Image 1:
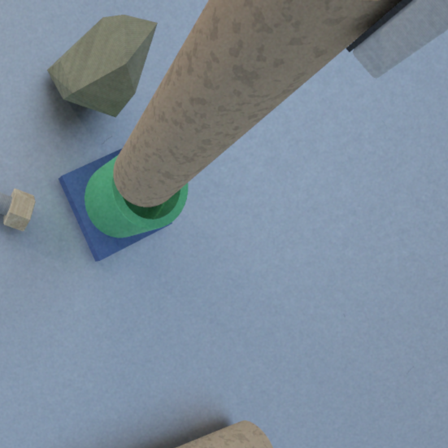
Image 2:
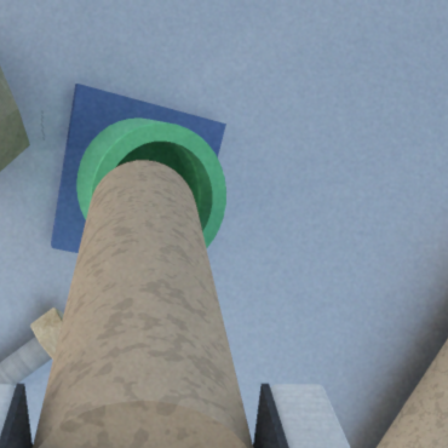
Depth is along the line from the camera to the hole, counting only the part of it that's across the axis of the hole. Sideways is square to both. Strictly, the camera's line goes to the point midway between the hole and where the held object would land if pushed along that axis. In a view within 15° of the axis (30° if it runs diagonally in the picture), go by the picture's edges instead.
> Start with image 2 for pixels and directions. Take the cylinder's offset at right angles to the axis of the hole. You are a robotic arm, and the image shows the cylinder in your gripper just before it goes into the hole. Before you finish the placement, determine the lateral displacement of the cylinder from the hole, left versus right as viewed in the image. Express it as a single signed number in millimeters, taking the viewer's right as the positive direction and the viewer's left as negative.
-6.4 mm

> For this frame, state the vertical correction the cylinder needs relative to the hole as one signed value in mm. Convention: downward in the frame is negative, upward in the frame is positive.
+3.1 mm

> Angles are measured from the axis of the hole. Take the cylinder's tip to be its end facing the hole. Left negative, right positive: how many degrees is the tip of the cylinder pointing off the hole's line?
11.4°

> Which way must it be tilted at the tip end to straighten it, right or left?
left

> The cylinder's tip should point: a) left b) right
a

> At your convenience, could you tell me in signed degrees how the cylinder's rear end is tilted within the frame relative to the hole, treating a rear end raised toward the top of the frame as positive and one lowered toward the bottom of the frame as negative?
-6.7°
